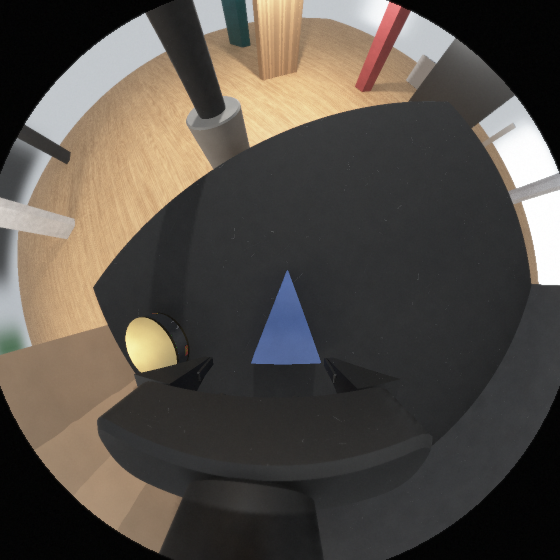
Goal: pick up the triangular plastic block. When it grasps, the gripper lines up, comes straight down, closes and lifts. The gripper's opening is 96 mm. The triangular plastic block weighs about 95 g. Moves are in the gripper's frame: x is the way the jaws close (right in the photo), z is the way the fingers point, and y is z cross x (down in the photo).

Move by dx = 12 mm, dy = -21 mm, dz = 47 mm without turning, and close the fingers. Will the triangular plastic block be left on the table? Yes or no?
No
